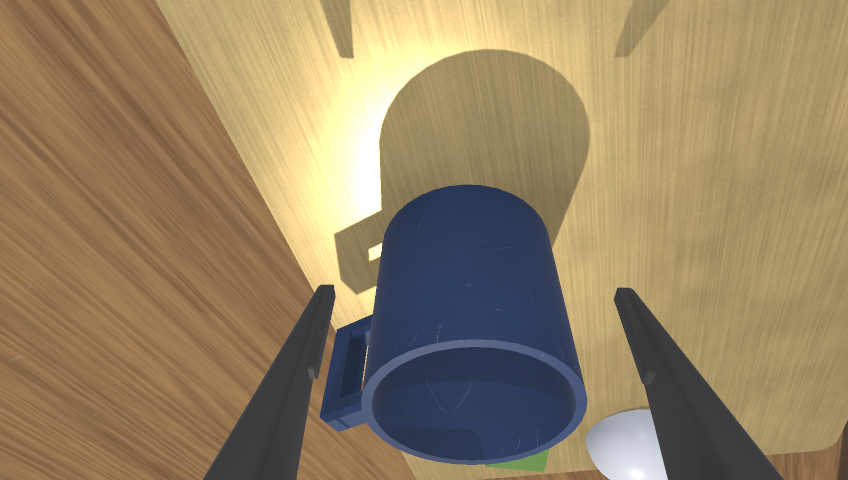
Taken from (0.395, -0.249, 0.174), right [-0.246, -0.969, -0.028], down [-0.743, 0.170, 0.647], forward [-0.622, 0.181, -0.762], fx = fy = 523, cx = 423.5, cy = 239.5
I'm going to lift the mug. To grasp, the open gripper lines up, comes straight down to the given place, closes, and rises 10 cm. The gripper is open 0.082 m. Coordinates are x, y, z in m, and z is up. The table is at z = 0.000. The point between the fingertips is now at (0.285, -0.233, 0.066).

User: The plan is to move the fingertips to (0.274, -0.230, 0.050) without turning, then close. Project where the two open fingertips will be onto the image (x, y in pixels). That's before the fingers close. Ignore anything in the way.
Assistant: (345, 276) and (592, 279)

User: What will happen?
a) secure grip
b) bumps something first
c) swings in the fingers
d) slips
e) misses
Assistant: d
